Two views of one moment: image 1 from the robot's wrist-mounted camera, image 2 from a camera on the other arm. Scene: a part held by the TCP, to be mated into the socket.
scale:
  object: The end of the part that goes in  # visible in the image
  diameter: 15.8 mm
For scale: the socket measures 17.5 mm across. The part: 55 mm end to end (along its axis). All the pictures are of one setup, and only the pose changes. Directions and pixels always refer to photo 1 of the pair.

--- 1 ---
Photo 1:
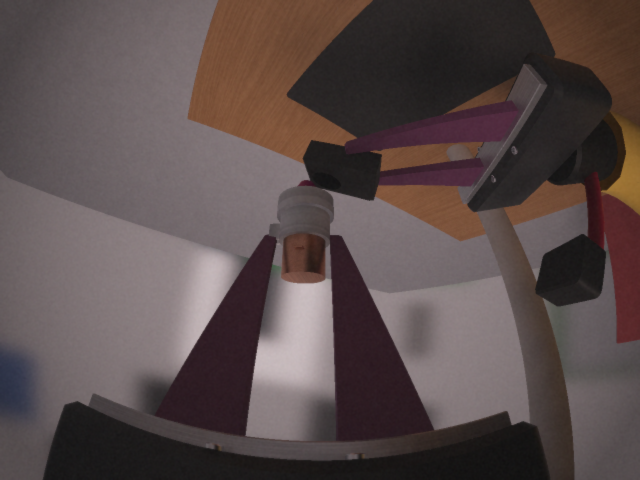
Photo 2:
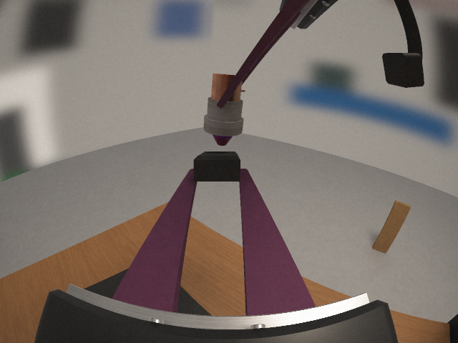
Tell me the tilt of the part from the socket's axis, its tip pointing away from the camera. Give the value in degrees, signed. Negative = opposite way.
12
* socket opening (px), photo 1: [326, 181]

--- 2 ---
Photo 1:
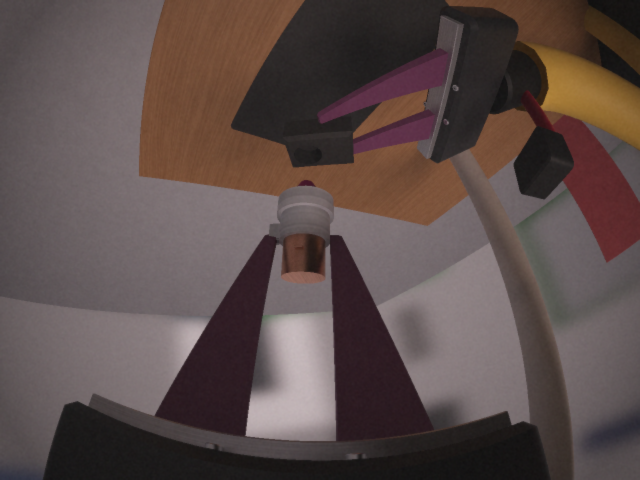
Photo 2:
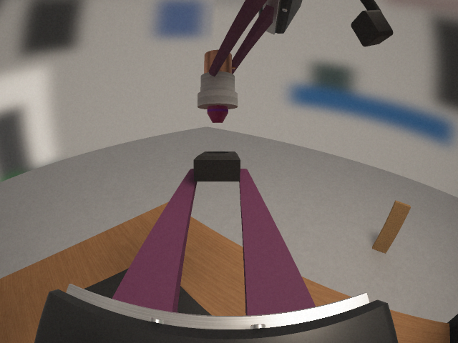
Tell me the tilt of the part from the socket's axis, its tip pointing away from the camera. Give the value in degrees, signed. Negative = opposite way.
0
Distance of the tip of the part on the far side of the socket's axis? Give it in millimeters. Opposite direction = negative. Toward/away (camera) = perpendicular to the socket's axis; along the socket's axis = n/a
0.0
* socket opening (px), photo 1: [308, 155]
